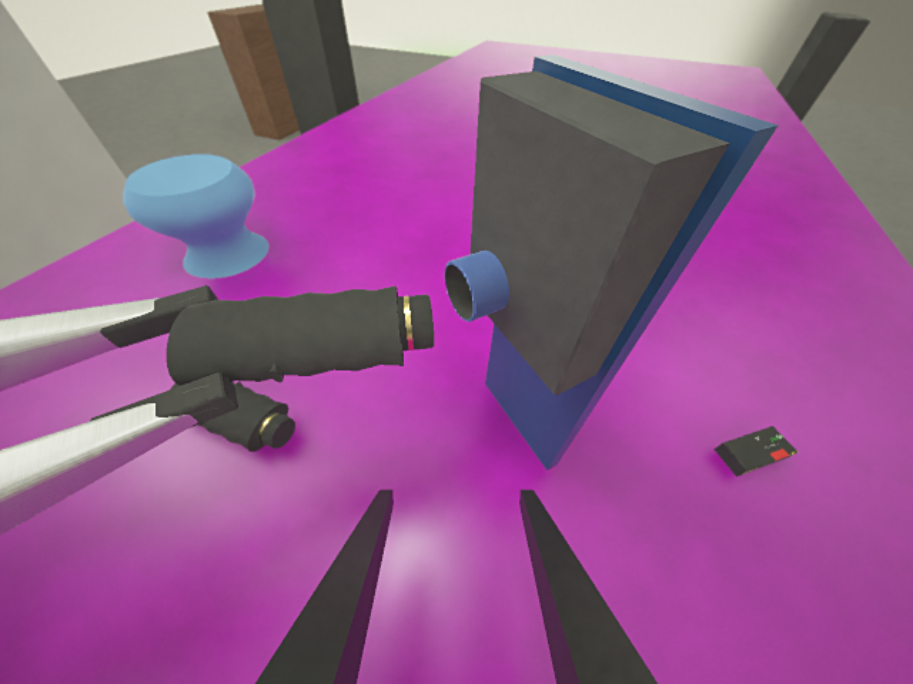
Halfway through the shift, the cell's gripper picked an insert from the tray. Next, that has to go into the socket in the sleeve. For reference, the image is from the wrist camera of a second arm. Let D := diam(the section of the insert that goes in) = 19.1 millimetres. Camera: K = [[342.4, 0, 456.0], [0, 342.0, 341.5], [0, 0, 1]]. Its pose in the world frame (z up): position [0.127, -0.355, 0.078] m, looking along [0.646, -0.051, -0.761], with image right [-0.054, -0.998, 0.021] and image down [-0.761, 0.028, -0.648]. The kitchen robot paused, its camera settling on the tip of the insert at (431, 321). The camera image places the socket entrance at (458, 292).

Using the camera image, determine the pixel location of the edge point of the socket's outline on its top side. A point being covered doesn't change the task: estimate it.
(448, 265)
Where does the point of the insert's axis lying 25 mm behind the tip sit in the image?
(359, 327)
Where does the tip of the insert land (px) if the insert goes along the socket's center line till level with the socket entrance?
(469, 307)
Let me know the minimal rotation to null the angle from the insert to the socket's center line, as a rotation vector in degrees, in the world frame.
[0, 0, 20]
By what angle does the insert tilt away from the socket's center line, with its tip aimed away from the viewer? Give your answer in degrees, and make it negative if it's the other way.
-14
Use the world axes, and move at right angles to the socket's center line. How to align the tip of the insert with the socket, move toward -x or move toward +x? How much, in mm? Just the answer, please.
7.6 mm +x
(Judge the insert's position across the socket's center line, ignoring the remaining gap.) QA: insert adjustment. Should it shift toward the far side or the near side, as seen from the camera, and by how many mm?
Far side, 5.4 mm
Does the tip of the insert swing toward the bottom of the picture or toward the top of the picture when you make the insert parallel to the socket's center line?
up
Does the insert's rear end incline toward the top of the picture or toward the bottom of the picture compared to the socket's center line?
up
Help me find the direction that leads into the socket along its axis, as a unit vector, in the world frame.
[0.44, -0.90, 0.00]
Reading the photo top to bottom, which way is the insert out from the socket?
Toward the bottom
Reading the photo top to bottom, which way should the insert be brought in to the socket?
Toward the top
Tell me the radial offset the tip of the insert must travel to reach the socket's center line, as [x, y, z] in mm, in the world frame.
[7.6, 3.7, 0.5]
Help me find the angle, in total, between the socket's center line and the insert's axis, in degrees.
20
